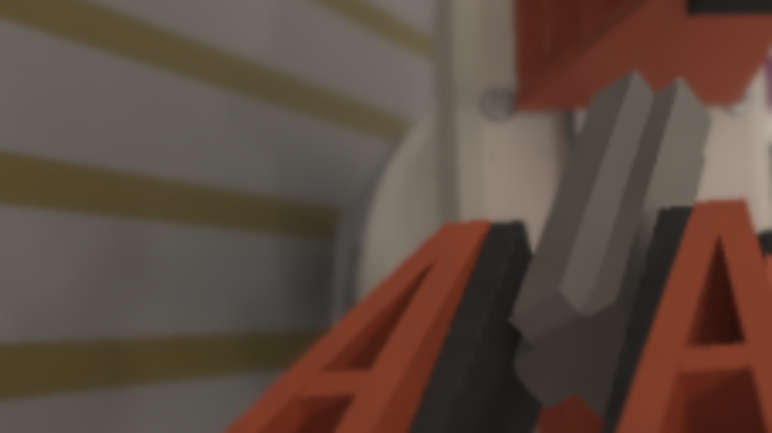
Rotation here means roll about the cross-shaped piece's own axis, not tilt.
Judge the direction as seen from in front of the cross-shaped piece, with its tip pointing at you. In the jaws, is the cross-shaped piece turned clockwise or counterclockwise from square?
clockwise

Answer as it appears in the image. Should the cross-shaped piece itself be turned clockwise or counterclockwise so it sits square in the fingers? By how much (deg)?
clockwise, 27°

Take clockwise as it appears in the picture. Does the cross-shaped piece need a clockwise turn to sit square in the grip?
yes
